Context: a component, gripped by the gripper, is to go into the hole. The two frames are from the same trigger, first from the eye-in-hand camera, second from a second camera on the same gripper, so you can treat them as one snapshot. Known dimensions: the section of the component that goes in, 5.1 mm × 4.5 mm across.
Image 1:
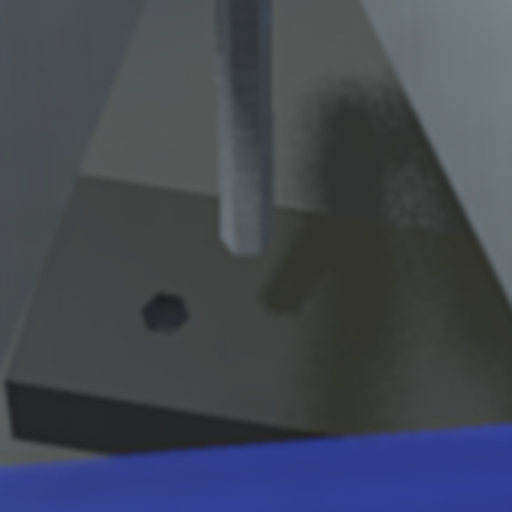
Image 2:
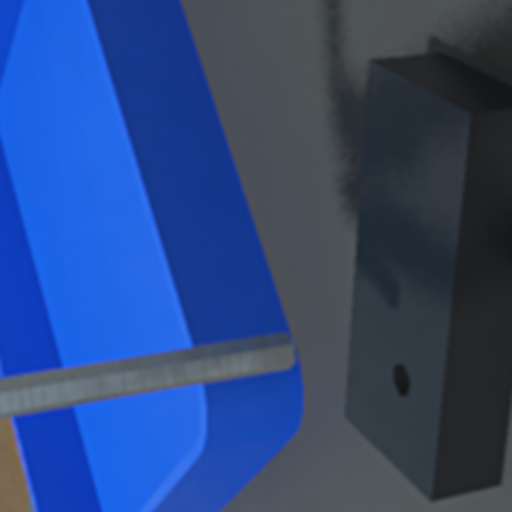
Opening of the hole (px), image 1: (165, 313)
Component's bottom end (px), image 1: (247, 238)
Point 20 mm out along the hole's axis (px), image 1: (160, 201)
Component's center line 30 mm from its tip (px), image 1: (243, 18)
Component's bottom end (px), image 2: (289, 350)
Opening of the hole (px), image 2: (401, 379)
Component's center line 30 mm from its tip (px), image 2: (68, 387)
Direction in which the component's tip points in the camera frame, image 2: [0.94, -0.15, 0.30]
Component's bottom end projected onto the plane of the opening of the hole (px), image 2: (413, 327)
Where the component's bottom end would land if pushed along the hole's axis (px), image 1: (247, 344)

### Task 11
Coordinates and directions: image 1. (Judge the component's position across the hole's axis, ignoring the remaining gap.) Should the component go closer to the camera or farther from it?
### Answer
Farther

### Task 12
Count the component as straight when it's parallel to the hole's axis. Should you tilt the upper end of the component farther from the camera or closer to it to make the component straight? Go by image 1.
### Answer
closer

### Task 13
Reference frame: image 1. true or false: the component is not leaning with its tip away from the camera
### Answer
true

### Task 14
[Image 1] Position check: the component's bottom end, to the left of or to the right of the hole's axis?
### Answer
Right

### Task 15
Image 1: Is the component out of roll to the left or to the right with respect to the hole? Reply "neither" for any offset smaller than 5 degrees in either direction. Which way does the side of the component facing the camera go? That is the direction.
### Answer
Right

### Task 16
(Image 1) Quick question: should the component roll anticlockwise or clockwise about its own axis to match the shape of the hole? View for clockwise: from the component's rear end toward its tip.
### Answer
Clockwise
